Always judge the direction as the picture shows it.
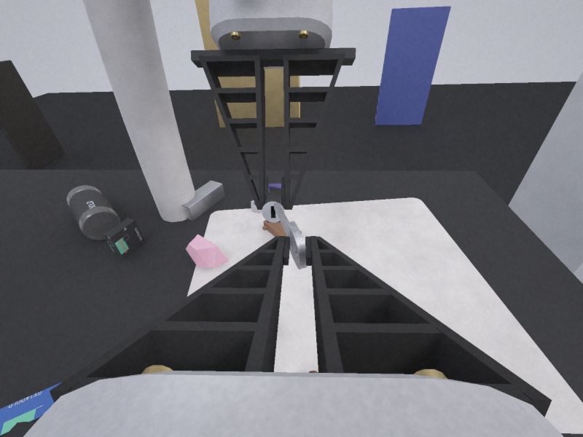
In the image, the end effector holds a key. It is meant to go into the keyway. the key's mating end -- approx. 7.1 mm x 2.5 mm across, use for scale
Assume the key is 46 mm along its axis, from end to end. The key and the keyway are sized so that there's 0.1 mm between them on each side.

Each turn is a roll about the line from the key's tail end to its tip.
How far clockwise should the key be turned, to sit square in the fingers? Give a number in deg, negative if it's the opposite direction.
5

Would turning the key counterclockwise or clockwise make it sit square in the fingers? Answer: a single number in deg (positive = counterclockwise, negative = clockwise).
-5
